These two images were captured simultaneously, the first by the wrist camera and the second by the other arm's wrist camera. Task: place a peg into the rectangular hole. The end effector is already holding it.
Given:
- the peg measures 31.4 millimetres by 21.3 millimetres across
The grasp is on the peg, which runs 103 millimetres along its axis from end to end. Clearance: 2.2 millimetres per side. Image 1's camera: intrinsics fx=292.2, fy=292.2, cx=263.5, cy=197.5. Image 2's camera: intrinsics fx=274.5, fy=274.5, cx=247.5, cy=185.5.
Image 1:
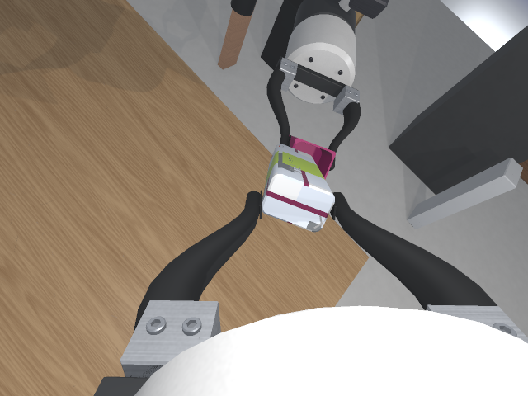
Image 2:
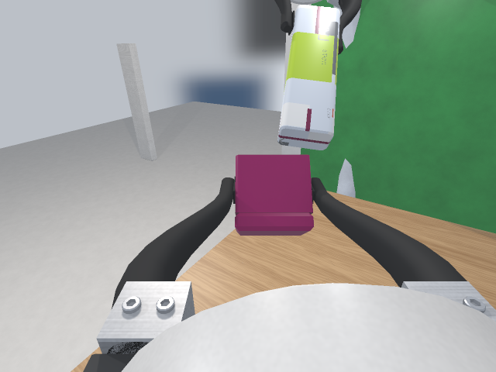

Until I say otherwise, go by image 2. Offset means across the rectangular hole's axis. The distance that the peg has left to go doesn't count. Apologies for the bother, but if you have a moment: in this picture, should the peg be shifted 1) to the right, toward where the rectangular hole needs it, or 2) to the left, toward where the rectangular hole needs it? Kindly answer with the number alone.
2
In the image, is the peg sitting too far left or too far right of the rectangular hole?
Right
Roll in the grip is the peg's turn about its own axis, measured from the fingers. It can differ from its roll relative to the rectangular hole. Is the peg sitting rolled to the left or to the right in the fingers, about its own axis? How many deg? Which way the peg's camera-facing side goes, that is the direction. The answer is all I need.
21° left
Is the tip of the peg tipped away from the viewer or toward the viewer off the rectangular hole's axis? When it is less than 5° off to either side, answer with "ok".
Toward
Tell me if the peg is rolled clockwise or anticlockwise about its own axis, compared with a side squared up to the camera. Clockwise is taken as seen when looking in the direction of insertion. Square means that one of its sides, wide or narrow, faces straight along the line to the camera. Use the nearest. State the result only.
Anticlockwise
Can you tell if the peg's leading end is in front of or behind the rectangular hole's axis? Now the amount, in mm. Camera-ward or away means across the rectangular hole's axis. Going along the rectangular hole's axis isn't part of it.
8.4 mm behind
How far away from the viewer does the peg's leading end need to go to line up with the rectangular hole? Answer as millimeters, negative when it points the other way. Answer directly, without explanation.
-8.4
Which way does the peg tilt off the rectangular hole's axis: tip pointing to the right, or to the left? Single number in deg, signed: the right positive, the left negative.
-8
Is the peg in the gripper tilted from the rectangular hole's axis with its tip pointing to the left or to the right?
Left
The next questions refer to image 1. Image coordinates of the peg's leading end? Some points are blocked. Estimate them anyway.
[290, 161]
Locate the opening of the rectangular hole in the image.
[310, 160]
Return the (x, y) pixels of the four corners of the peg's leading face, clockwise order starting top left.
[278, 143], [312, 157], [302, 178], [269, 166]
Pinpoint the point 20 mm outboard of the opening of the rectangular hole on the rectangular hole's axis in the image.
[317, 164]
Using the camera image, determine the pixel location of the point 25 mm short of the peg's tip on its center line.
[291, 168]
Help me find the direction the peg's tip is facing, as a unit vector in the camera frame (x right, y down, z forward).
[0.06, -0.31, 0.95]
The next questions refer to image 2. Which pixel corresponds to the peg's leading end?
[304, 139]
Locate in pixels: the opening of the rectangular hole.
[270, 164]
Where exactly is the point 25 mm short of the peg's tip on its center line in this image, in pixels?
[307, 106]
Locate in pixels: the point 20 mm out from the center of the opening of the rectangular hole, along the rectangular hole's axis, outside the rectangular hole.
[270, 132]
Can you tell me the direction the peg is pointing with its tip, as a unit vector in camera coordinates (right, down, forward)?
[-0.16, 0.92, -0.36]
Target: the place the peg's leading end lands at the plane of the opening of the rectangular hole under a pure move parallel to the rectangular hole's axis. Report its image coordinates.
[305, 167]
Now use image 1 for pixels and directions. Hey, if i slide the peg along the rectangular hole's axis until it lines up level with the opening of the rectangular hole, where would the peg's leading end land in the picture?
[286, 158]
